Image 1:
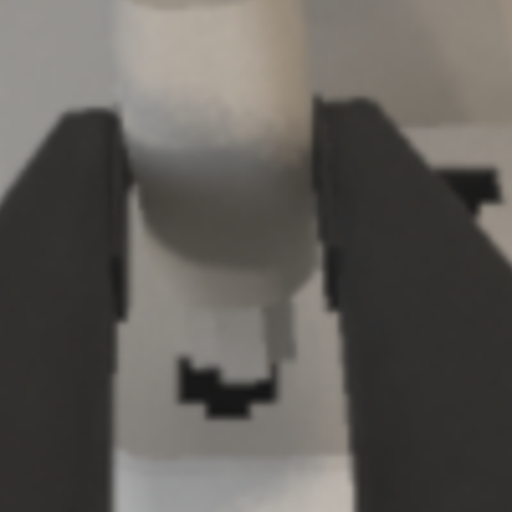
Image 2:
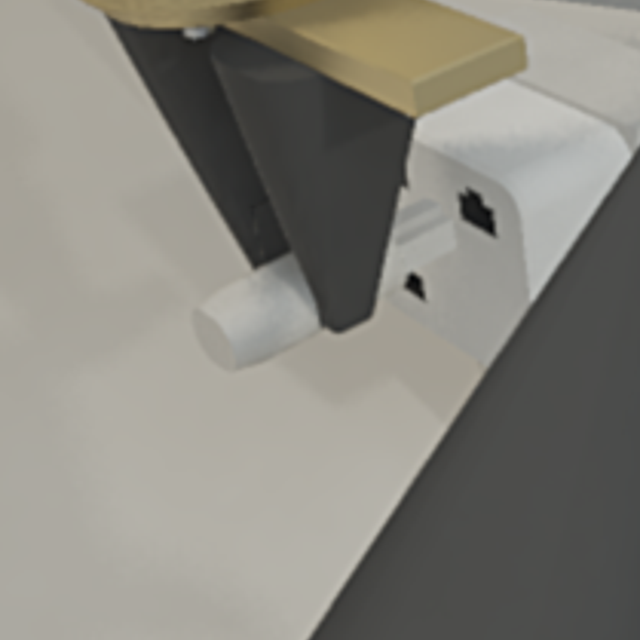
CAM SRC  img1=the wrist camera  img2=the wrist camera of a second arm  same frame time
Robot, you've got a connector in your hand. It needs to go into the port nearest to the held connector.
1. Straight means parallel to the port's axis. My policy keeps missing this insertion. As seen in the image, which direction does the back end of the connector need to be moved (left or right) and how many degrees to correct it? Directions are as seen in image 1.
Right, 2 degrees
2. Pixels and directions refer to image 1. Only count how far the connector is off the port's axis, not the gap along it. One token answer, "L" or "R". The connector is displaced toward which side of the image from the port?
R
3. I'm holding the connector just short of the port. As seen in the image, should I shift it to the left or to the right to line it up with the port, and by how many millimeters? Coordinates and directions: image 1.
To the left, 2.1 mm
